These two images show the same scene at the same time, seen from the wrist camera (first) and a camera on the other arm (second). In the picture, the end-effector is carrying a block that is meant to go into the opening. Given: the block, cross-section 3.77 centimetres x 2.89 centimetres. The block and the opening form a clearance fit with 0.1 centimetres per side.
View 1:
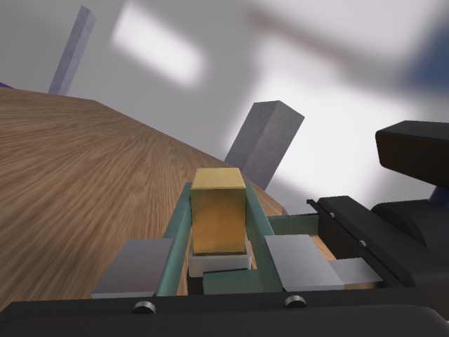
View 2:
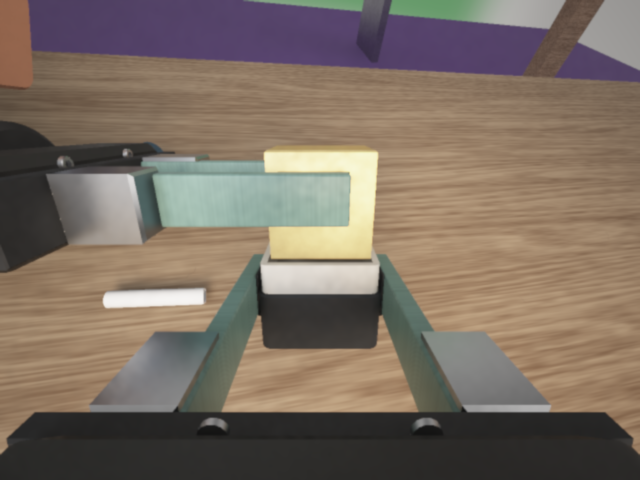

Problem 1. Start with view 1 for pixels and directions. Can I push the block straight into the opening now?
Yes. It's lined up and straight, so push it straight in.
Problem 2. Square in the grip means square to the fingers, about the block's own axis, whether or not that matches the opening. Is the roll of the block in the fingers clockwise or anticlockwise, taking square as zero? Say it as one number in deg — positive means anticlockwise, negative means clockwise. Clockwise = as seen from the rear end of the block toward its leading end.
0
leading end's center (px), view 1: (219, 234)
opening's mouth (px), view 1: (219, 235)
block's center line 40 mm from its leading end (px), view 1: (218, 176)
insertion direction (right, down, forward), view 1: [0.01, 0.96, 0.27]
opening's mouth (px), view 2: (319, 247)
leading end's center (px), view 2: (320, 246)
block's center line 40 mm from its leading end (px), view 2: (320, 147)
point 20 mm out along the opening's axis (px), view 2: (319, 200)
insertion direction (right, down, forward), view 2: [0.00, 0.94, 0.35]
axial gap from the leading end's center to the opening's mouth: 0.3 mm
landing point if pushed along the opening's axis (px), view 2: (320, 246)
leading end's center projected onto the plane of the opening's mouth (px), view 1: (219, 234)
